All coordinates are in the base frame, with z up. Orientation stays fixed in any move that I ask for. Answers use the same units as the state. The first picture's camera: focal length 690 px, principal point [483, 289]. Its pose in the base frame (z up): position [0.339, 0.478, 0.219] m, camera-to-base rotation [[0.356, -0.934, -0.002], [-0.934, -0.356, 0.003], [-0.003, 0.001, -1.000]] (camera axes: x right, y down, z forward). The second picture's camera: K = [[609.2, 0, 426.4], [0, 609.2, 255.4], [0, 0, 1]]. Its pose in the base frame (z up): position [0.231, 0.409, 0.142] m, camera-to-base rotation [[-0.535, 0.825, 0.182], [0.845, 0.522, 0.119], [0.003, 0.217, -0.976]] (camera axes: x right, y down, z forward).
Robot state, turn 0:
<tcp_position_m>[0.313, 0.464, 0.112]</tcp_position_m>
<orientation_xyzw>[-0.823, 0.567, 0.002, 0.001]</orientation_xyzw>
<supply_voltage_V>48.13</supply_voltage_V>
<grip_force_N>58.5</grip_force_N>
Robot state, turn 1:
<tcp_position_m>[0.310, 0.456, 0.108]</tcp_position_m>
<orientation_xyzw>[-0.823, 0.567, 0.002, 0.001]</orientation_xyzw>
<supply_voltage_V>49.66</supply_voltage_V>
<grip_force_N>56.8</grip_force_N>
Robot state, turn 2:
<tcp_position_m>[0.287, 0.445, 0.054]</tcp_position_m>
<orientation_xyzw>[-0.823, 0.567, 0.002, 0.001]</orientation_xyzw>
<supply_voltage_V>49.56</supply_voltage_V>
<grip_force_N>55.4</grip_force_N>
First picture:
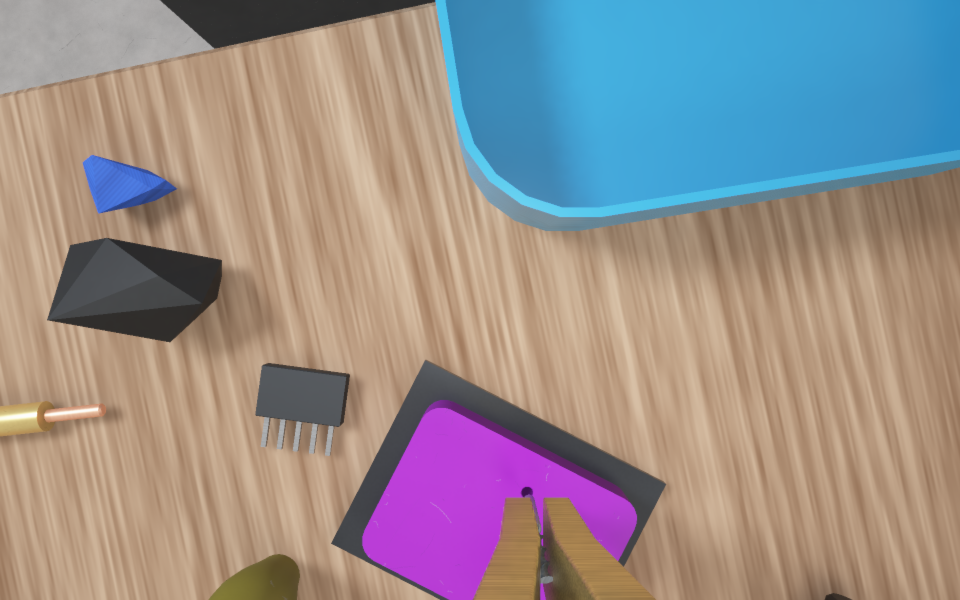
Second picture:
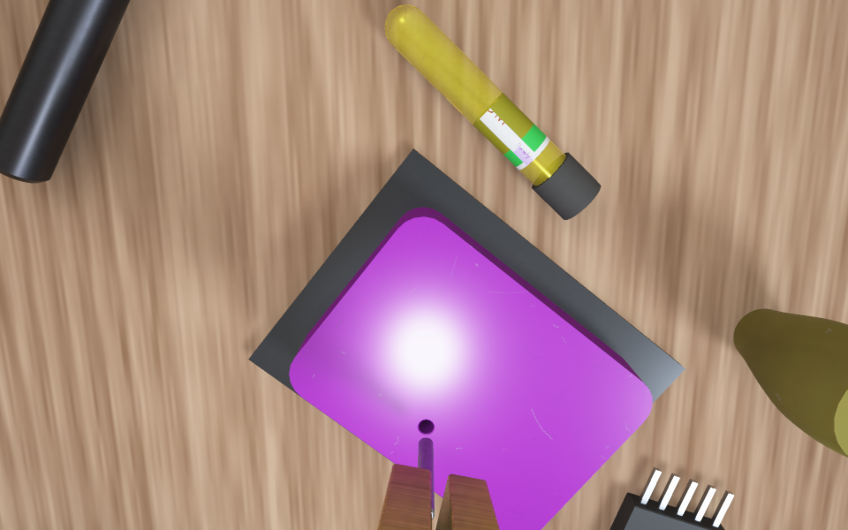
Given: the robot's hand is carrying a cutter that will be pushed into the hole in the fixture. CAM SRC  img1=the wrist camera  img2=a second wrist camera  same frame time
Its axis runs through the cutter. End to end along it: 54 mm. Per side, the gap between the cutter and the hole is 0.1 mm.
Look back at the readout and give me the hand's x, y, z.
[0.287, 0.445, 0.054]
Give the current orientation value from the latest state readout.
[-0.823, 0.567, 0.002, 0.001]
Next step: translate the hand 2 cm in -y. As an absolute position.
[0.287, 0.425, 0.054]
